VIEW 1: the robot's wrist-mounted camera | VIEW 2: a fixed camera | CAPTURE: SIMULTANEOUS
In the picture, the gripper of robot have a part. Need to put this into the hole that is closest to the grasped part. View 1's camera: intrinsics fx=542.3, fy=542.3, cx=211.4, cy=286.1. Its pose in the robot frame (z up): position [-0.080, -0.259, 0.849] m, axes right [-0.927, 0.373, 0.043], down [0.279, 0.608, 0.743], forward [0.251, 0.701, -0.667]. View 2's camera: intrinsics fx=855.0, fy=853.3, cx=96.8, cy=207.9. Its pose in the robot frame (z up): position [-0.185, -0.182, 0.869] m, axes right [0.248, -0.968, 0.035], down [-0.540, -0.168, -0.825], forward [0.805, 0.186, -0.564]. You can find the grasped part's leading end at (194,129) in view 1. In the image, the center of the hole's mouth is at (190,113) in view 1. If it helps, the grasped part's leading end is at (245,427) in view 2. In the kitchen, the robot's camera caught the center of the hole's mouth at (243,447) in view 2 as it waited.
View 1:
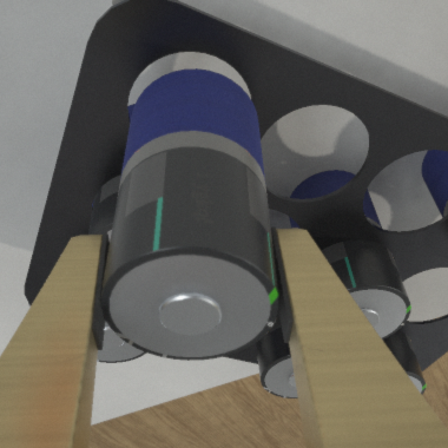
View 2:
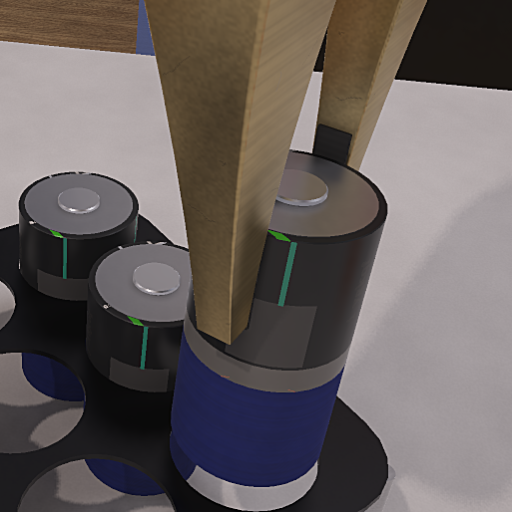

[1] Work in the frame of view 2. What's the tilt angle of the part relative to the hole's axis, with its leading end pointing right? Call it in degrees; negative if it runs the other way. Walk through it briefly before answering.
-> Leading end at (245,427)
50 mm back along its center line: (284,240)
If it were straight, that would be at (281,245)
The difference has a component of 2.1 px right
At about 5.47 px/mm, that's 2.1 / 5.47 = 0.4 mm
Its back end leans asin(0.4 / 50) = 0° that way
Answer: 0

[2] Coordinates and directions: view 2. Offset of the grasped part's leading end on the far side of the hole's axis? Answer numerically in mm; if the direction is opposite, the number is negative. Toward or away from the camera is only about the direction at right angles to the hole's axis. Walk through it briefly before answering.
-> View 2: leading end at (245,427), hole at (243,447)
View 1: leading end at (194,129), hole at (190,113)
Let g be the gap along the axis, d the offset away from view 2's camera, and s the offset to the right in view 2
s ≈ -0.4 mm
In view 2 it looks 4.4 mm out along the axis: 0.66 g + 0.75 d = 4.4
In view 1 it looks 1.1 mm across the axis (right is positive): -0.94 d - 0.34 s = 1.1
Solving: g = 7.8 mm, d = -1.0 mm
Answer: -1.0

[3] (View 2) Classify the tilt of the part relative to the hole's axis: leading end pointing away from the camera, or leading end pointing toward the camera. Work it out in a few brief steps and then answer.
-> If it were straight, the part would be seen about 43° from end-on
It's seen about 45° from end-on
Its back end leans 45 - 43 = 2° away from the camera, so its leading end points toward the camera
Answer: Toward
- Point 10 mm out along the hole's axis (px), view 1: (190,133)
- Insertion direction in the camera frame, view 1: [-0.04, -0.74, 0.67]
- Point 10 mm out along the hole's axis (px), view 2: (249,417)
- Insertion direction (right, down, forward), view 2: [-0.04, 0.82, 0.56]
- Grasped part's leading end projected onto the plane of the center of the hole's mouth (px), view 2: (241,450)
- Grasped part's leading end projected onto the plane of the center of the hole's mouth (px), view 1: (194,113)
